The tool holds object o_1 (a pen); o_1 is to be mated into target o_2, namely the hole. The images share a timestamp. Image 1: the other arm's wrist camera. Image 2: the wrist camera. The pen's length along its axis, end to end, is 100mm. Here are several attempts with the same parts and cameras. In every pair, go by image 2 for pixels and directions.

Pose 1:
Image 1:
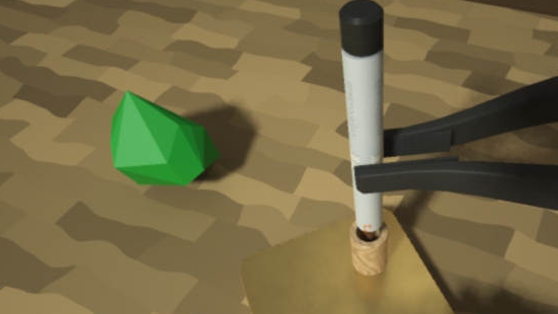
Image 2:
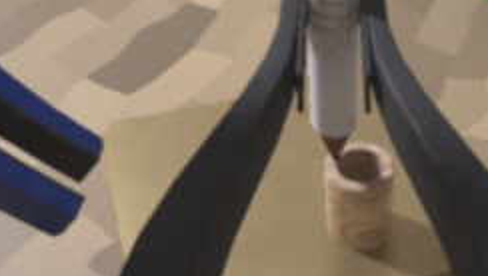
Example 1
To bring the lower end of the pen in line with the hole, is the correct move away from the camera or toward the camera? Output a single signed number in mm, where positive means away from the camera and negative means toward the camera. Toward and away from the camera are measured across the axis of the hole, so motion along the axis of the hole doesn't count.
0.4
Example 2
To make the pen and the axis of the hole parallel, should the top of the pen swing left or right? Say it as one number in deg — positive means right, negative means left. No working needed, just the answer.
0.0
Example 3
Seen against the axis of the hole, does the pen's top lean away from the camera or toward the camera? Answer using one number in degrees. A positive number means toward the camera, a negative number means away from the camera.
0.0

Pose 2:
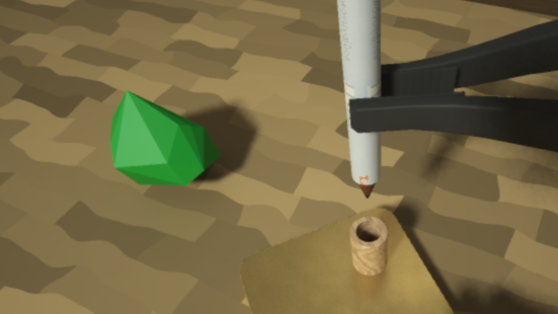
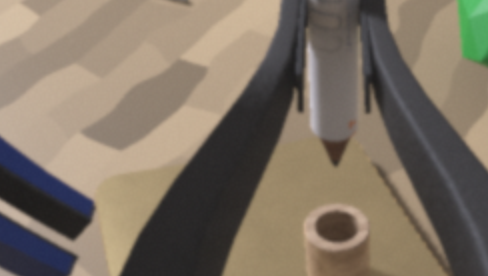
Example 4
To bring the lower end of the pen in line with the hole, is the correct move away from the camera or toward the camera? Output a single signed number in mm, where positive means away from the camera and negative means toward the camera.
0.0
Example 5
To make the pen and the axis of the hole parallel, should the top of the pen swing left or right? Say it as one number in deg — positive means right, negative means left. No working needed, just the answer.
0.0
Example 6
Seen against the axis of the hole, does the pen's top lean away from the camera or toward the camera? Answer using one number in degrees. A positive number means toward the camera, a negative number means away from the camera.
0.0

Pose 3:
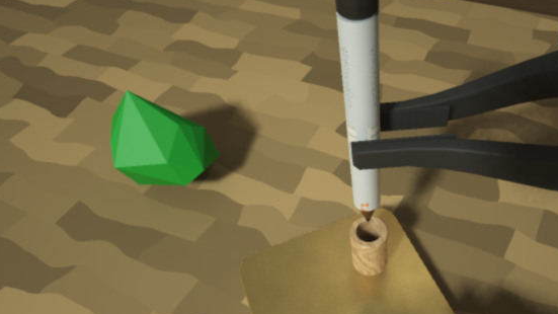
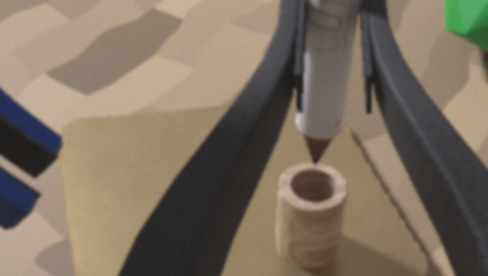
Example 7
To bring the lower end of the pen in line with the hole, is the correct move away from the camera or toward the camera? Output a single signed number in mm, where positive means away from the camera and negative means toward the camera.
-0.1
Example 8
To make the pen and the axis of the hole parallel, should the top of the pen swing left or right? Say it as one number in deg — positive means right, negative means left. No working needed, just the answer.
-0.2
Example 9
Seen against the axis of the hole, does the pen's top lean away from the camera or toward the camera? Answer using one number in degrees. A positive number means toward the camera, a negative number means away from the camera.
-0.2

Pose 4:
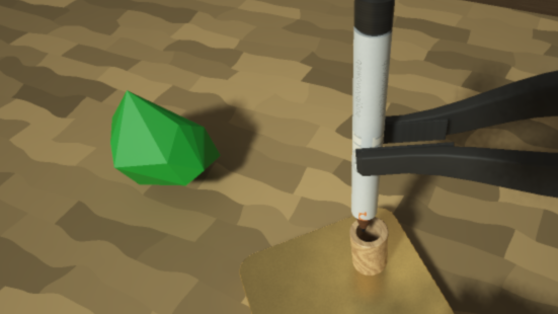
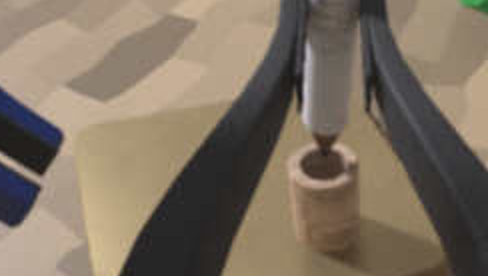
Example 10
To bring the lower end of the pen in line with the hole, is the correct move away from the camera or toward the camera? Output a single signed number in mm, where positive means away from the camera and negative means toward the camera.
-2.5
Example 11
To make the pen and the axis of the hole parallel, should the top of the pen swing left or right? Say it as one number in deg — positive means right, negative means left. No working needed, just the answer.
-4.0
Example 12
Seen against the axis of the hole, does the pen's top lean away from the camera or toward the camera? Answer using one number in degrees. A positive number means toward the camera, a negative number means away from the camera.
4.1

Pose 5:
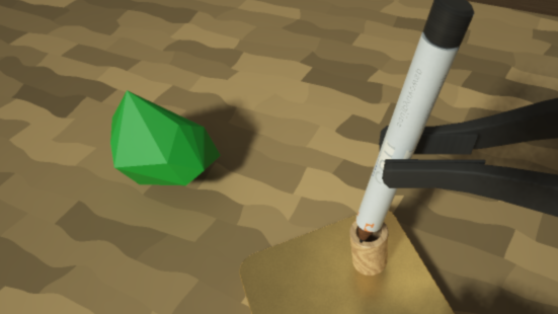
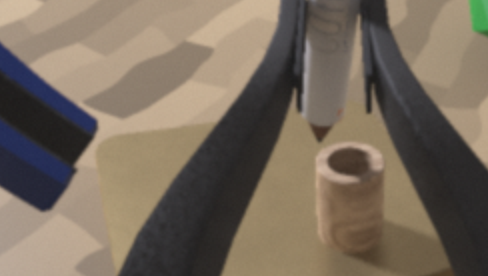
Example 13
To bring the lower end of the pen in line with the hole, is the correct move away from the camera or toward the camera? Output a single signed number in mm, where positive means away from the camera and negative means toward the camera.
-3.8
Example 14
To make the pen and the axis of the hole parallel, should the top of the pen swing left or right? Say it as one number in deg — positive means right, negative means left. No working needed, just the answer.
-4.3
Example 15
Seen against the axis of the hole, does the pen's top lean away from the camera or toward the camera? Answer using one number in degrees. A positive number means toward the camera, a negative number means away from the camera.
16.2

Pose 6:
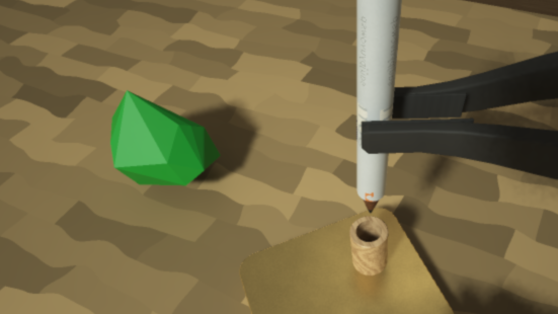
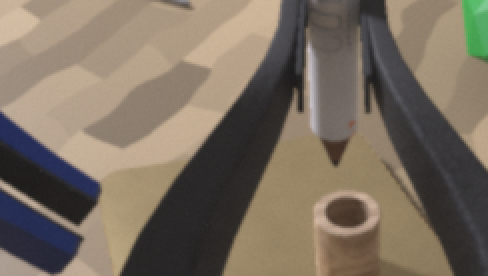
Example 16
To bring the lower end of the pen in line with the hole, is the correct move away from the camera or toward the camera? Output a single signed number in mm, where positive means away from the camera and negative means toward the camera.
0.9
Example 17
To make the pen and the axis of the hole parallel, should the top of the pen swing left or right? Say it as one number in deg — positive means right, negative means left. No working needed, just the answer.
0.1
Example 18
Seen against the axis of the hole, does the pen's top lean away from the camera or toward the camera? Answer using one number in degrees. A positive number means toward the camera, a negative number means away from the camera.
2.6
